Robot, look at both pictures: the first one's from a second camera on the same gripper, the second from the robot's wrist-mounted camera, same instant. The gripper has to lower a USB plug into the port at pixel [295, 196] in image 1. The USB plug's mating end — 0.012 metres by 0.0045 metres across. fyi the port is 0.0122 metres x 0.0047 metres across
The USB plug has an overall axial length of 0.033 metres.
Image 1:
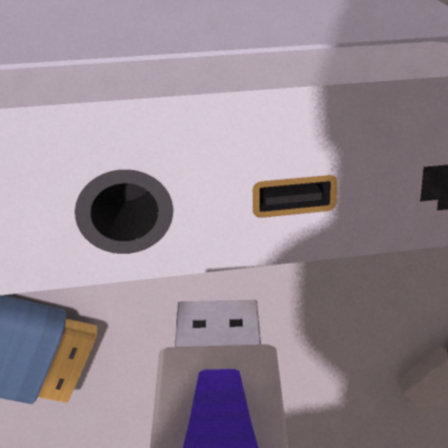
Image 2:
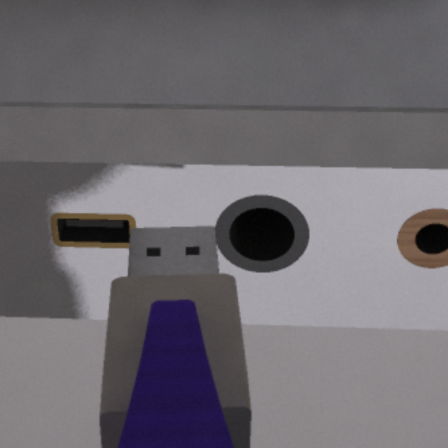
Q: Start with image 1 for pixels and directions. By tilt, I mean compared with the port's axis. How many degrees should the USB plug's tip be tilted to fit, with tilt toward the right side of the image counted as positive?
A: -6°

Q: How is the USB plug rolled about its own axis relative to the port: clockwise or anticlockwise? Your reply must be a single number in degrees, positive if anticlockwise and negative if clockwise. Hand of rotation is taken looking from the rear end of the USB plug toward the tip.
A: -1

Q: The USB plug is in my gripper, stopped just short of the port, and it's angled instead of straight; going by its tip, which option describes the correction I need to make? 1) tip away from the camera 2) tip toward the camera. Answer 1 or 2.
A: 2

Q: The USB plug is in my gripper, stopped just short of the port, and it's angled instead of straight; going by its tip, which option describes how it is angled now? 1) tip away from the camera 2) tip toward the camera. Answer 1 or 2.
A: 1

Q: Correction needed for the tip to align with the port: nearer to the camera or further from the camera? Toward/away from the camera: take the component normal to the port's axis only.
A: Nearer
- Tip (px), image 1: [217, 311]
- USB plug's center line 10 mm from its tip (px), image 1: [218, 356]
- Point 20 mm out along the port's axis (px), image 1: [325, 262]
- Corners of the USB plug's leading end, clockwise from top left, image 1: [177, 300], [257, 298], [256, 322], [178, 324]
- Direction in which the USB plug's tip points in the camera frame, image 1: [-0.06, -0.43, 0.90]
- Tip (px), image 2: [172, 238]
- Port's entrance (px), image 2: [93, 230]
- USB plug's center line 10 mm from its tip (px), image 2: [173, 286]
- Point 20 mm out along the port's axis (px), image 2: [66, 315]
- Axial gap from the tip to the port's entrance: 15.1 mm
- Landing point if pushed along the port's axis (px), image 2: [182, 180]
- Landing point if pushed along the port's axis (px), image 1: [206, 257]

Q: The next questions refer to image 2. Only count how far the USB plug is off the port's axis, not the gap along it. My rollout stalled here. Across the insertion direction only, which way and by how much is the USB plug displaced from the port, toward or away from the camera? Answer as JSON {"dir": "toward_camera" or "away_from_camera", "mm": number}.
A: {"dir": "toward_camera", "mm": 13.8}

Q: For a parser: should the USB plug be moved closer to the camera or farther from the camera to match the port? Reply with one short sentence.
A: It should be moved farther from the camera.
